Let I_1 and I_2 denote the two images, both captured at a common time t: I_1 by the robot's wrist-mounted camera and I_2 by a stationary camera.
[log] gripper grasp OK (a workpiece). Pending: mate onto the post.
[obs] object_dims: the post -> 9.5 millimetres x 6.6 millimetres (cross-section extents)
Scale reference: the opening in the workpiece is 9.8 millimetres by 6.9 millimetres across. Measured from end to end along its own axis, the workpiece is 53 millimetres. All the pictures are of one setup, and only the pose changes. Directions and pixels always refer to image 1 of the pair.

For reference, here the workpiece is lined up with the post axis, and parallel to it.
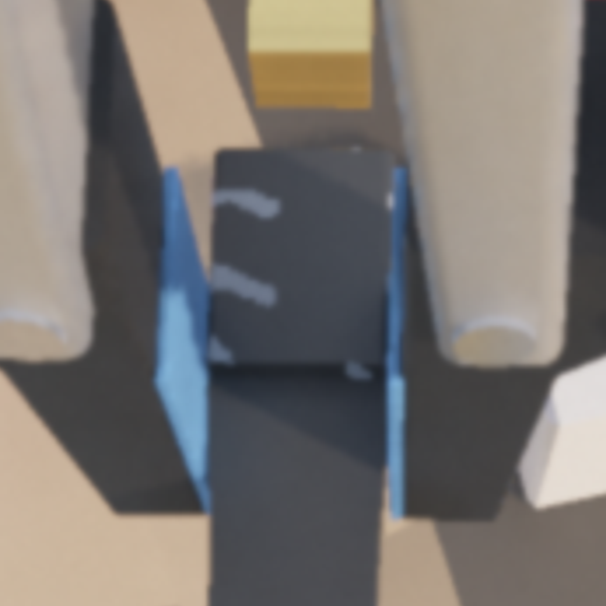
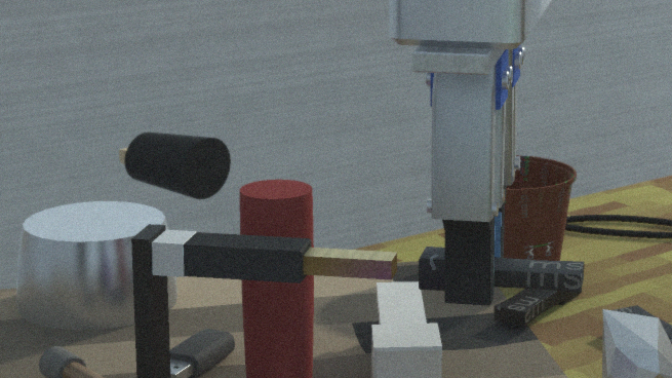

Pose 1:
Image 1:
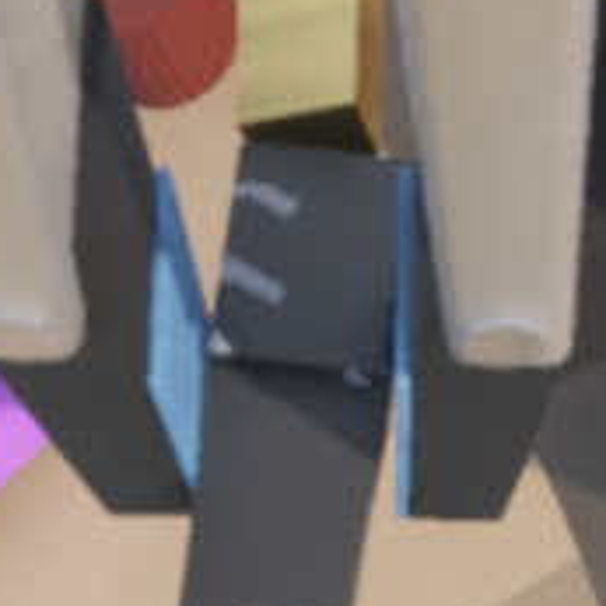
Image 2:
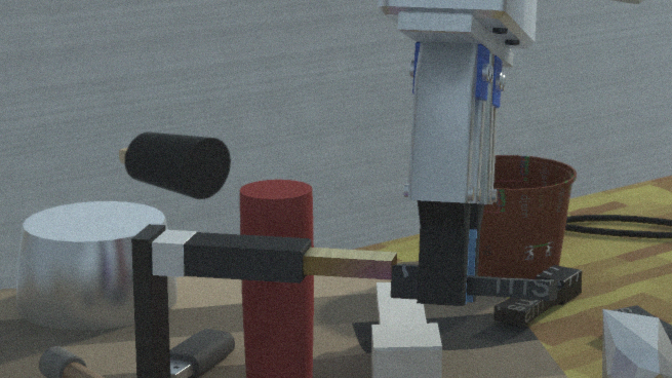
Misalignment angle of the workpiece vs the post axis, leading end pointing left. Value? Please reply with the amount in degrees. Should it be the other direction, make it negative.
-7

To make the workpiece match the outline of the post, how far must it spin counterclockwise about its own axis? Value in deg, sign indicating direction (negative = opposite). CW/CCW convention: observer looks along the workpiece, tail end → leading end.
17
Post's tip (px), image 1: (308, 140)
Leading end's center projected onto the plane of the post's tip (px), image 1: (331, 180)
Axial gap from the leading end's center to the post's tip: 0.0009 m

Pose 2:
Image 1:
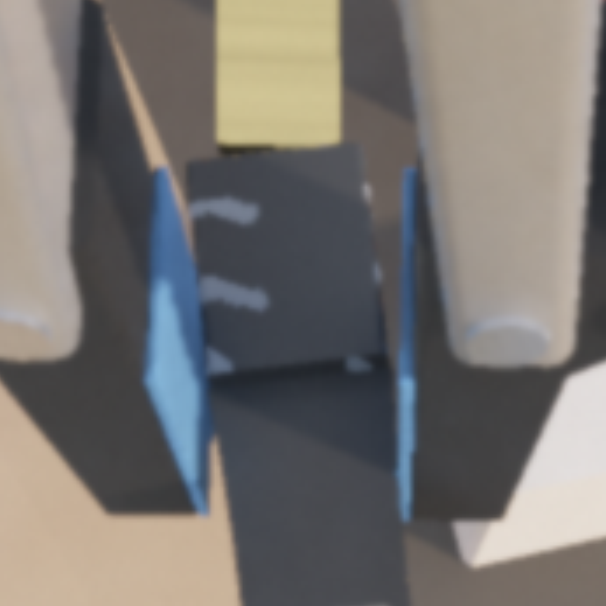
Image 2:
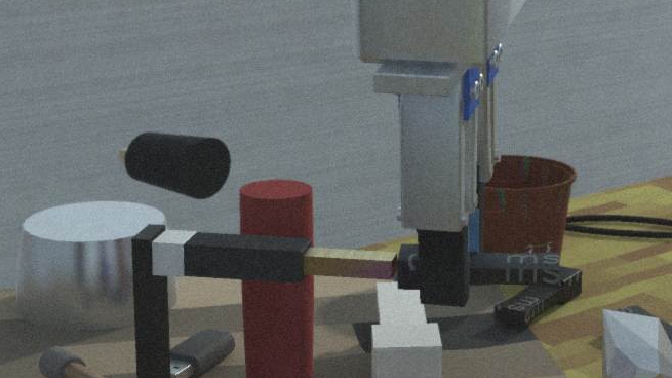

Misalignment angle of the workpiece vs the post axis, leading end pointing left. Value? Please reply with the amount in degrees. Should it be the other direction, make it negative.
6

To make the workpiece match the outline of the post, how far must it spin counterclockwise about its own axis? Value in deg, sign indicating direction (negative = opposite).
-6
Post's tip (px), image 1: (278, 171)
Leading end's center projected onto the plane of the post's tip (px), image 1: (278, 171)
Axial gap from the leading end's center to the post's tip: 0.0017 m

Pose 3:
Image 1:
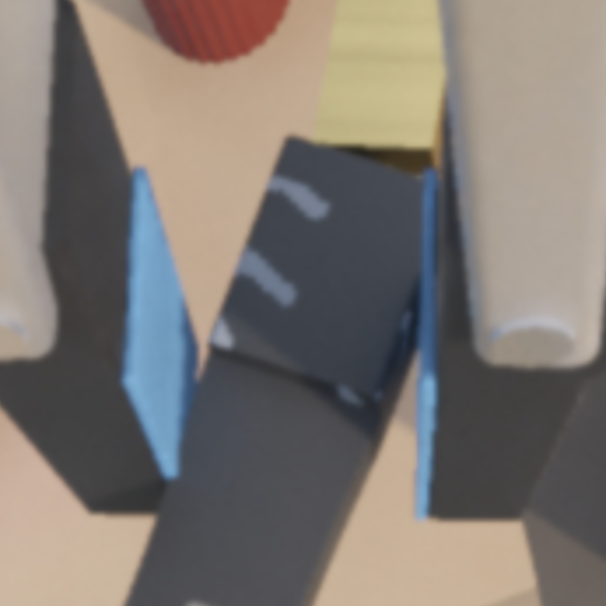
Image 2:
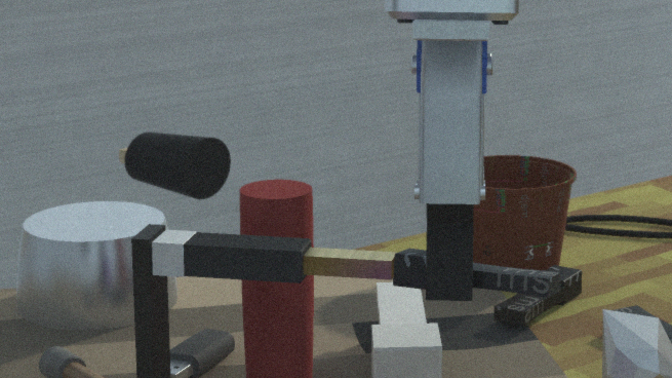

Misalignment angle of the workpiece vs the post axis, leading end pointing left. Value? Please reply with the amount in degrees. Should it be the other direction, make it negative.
-10

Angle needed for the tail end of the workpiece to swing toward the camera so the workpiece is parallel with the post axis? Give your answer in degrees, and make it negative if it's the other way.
3

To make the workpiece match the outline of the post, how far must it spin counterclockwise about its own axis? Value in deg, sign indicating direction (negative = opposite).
9
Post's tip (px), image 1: (378, 171)
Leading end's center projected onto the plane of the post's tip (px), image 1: (377, 171)
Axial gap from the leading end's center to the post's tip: 0.0023 m

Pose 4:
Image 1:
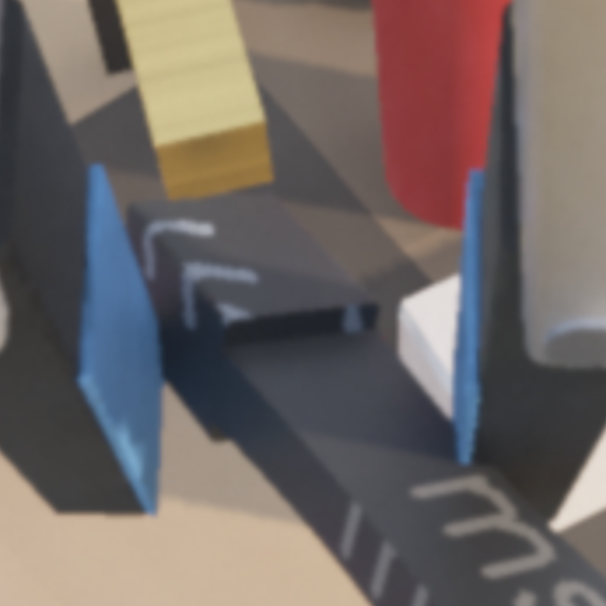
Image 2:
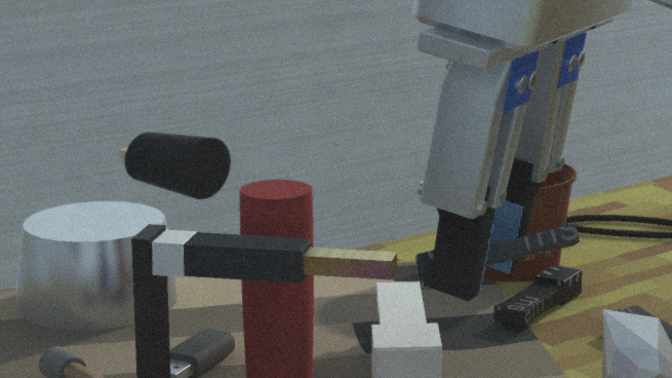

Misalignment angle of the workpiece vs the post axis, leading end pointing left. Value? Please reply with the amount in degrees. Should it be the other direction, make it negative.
18

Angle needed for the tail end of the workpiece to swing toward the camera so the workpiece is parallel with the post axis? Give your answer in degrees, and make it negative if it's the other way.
-11

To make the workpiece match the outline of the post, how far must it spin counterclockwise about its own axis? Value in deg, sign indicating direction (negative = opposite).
22
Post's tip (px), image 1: (216, 163)
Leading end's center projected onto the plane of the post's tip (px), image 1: (173, 174)
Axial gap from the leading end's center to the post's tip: 0.0092 m

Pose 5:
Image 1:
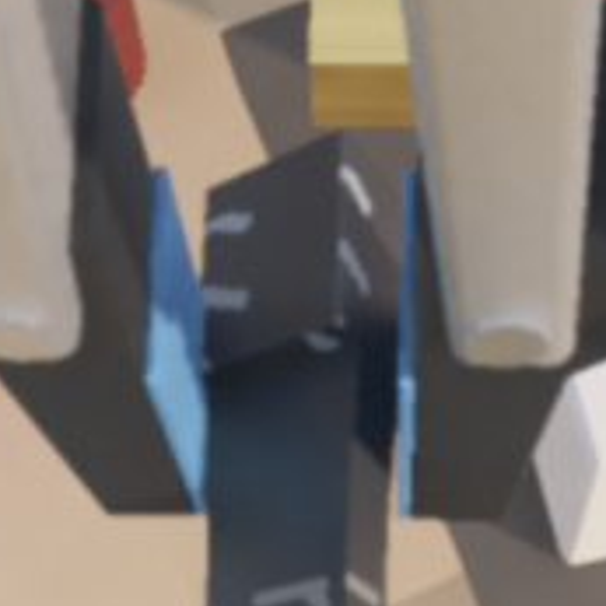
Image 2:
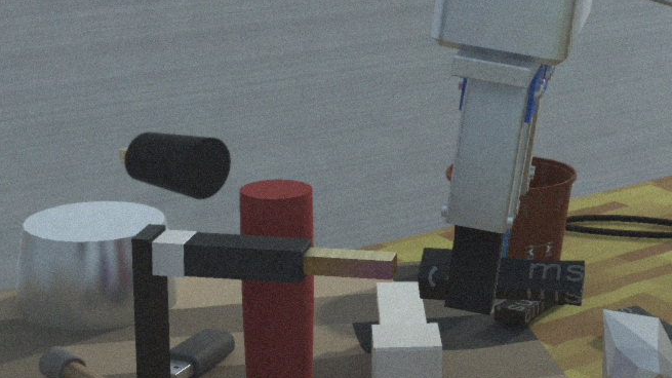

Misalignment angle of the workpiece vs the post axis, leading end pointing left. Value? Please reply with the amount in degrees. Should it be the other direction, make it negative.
0

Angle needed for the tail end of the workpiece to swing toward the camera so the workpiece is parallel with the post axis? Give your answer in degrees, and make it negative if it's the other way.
0

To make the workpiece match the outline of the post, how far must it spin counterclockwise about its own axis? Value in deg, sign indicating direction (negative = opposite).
-30
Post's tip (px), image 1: (368, 95)
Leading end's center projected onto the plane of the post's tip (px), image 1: (314, 97)
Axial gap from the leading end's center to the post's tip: 0.0101 m
